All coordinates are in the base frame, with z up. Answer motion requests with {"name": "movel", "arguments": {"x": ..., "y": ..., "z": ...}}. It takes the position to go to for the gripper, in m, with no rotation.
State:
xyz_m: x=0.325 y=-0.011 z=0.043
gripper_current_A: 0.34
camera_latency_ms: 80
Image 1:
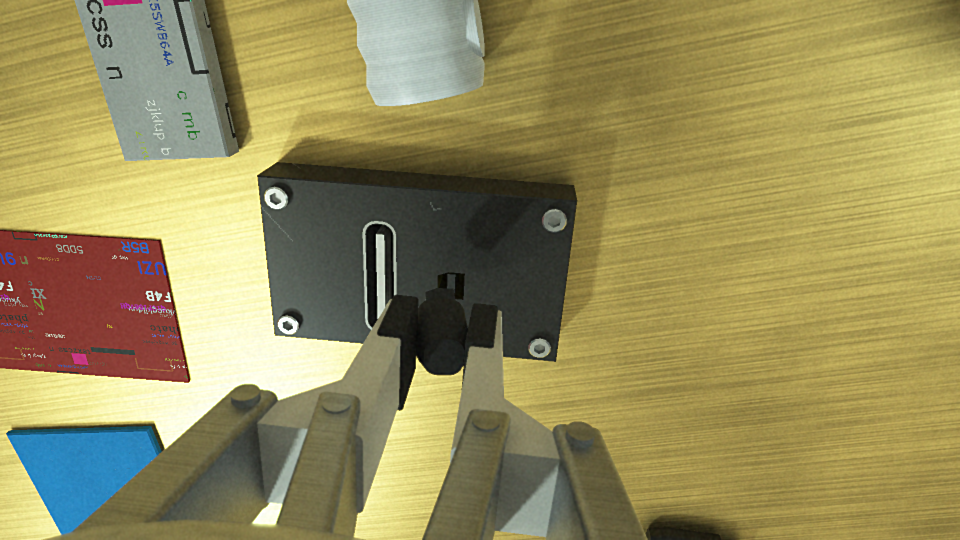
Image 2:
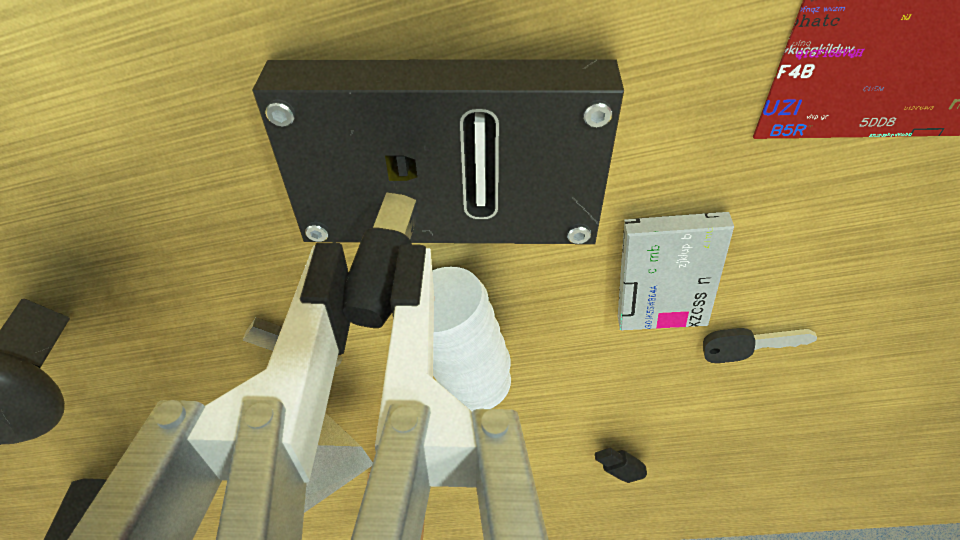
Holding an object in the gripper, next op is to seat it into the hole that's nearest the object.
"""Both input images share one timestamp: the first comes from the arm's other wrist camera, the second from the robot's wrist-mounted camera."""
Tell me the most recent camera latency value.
80 ms

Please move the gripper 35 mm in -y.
{"name": "movel", "arguments": {"x": 0.325, "y": -0.046, "z": 0.043}}
